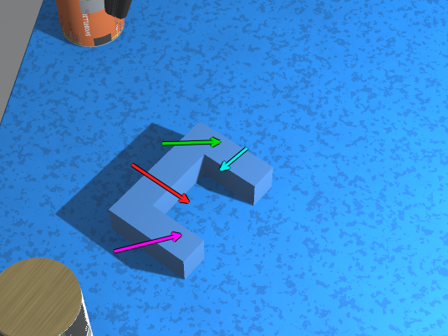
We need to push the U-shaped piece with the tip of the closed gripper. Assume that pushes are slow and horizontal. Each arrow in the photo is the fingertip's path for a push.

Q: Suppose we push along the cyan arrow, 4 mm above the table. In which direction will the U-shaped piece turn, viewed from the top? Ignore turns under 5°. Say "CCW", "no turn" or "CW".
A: no turn
